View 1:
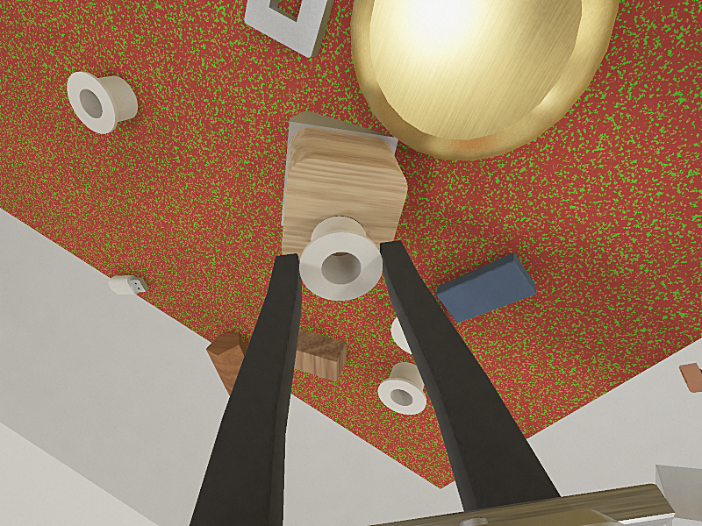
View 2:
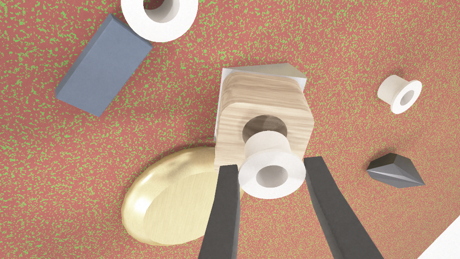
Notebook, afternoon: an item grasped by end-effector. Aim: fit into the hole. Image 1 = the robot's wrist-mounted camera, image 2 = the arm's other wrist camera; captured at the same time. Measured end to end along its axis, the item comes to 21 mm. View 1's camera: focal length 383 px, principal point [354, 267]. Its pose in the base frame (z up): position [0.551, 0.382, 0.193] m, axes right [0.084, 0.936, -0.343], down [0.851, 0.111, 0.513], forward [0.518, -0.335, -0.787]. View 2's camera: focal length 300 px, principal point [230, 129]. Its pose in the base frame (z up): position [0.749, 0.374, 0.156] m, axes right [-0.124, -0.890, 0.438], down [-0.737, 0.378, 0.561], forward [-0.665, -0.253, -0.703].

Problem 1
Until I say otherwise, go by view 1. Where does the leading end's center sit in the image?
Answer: [338, 241]
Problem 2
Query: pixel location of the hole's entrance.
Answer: [339, 239]
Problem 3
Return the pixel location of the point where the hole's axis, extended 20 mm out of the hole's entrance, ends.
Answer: [342, 265]
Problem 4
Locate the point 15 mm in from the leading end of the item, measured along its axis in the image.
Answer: [340, 259]
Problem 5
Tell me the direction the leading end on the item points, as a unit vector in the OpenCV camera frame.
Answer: [-0.08, -0.58, 0.81]
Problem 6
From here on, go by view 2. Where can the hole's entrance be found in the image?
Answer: [264, 133]
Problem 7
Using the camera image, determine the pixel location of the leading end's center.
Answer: [266, 148]
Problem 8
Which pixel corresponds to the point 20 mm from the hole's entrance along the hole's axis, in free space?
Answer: [268, 156]
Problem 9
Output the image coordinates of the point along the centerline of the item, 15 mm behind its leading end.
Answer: [270, 167]
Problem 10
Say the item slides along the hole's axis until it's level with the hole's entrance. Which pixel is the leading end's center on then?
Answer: [265, 140]
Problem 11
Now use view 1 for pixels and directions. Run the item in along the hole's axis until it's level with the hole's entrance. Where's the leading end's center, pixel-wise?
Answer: [337, 231]
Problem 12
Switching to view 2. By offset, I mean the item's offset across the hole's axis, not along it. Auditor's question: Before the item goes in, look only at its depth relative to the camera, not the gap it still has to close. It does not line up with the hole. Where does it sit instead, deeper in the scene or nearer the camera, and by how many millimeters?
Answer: Deeper in the scene, 4 mm
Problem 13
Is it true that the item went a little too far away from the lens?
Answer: Yes
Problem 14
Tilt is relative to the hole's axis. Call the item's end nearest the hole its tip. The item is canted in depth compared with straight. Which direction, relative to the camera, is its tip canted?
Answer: Toward the camera
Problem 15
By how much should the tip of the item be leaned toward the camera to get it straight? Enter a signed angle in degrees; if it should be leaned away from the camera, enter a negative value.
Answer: -2.9°
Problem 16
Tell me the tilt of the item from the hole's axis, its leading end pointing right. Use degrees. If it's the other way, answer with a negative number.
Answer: -1.2
